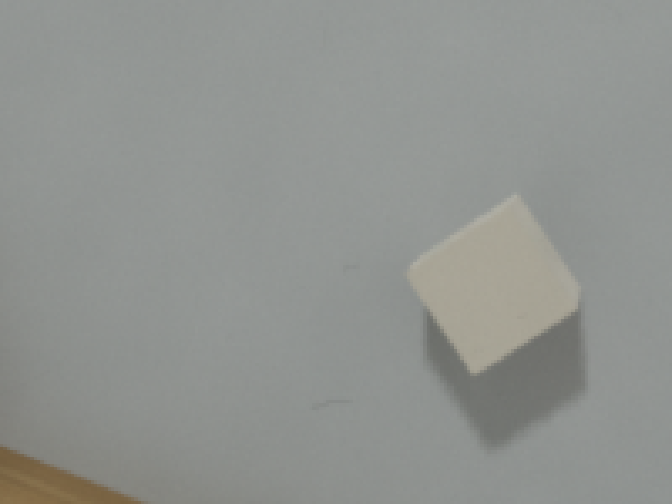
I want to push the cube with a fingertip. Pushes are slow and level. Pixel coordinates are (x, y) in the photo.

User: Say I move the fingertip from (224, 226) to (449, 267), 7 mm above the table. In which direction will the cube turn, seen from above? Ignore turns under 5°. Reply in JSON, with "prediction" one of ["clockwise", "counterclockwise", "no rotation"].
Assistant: {"prediction": "no rotation"}
